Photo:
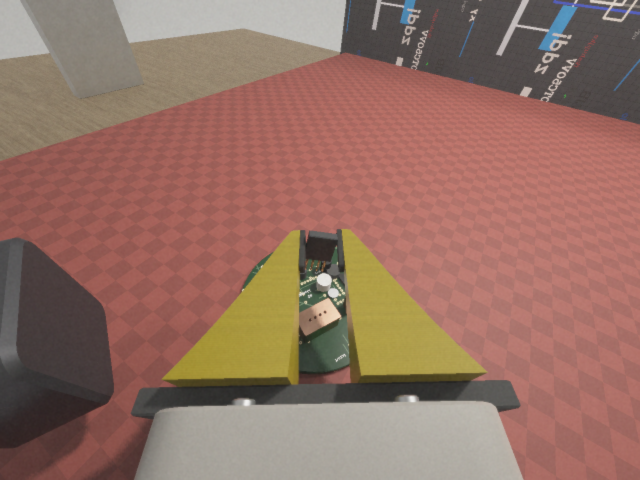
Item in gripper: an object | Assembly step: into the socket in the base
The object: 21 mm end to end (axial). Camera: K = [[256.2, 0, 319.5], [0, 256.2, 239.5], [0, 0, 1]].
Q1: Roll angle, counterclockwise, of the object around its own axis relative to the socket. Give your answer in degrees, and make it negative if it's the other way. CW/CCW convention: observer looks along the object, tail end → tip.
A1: -30.0
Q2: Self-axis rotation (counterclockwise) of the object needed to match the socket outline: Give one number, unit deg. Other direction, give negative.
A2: 30.0
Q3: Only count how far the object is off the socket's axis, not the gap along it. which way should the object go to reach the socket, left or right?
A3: right
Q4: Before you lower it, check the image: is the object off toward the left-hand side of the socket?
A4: Yes
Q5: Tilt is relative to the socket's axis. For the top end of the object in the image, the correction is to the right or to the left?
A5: left
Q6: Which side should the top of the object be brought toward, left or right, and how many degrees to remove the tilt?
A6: Left, 6.3°
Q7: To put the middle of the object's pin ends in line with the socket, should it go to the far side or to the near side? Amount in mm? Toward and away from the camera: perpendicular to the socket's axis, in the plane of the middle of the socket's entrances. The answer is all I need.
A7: Near side, 13.6 mm
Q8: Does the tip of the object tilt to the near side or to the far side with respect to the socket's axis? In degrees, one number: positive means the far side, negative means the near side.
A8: -4.9
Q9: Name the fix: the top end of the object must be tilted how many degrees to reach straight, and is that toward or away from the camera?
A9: 4.9 degrees toward the camera
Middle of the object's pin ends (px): (313, 269)
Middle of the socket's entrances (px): (317, 315)
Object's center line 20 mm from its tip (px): (323, 236)
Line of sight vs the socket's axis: 26.4°
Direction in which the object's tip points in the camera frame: [-0.20, 0.72, 0.67]
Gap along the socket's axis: 15.3 mm
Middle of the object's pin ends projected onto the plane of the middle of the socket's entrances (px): (311, 288)
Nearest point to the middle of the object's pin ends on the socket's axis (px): (320, 298)
